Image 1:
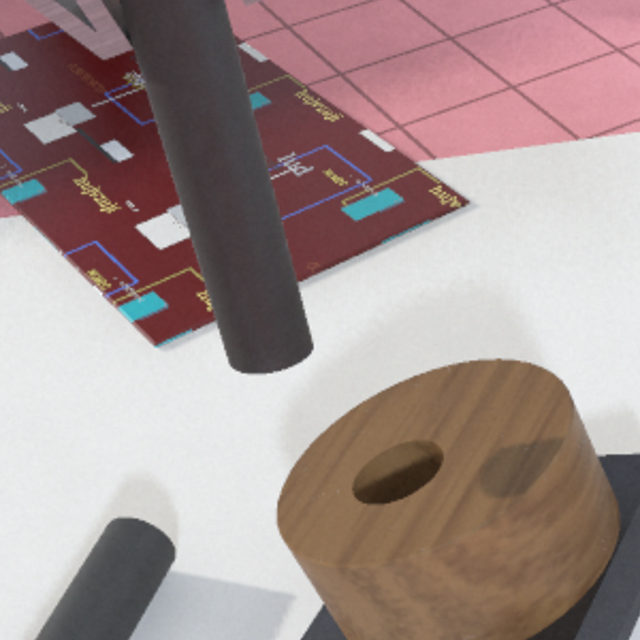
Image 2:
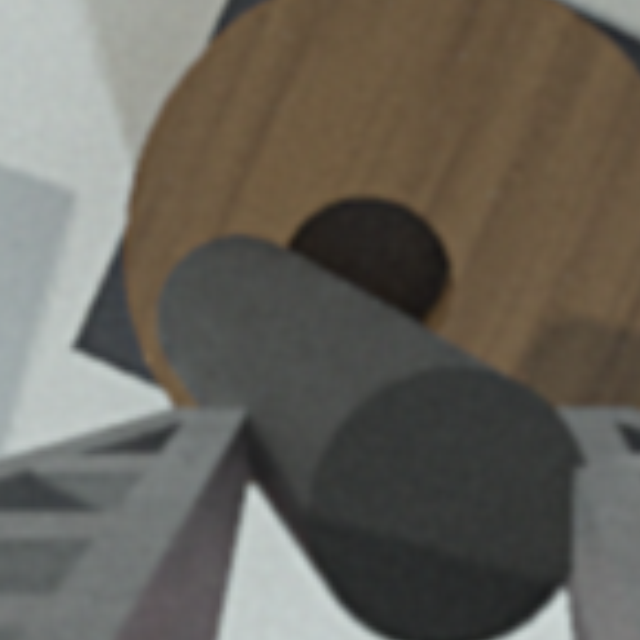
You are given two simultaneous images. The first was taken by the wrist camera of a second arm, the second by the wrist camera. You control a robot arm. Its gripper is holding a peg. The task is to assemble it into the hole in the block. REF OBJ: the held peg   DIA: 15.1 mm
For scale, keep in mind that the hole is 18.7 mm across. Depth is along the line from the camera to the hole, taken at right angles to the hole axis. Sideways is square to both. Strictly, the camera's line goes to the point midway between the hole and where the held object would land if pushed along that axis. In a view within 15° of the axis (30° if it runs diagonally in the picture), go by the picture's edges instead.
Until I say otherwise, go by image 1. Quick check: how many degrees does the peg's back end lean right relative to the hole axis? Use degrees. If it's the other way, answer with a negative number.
+13.3

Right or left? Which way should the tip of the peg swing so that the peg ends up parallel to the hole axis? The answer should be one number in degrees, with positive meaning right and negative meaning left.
+13.3

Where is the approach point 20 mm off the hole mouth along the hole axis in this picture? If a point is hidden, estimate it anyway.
(351, 388)

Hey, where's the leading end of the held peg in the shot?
(271, 352)

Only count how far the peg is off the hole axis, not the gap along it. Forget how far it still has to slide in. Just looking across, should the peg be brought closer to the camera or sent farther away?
closer

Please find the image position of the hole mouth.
(397, 471)

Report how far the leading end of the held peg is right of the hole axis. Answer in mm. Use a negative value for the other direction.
-9.3

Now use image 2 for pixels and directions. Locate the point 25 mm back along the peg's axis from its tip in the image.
(283, 358)

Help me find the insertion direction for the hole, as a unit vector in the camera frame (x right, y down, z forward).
[0.00, -0.16, 0.99]

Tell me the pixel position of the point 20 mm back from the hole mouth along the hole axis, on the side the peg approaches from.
(358, 313)

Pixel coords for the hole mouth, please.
(365, 283)

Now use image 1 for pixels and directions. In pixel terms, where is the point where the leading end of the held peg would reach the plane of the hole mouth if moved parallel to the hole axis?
(348, 484)

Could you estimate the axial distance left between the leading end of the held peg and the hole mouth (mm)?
30.9

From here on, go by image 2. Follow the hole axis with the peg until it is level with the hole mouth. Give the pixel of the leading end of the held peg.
(267, 270)

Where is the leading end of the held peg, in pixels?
(239, 317)

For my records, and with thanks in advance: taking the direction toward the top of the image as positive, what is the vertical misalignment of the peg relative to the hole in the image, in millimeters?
+1.4 mm

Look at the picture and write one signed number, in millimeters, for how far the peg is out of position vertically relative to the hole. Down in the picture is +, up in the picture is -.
-1.4 mm
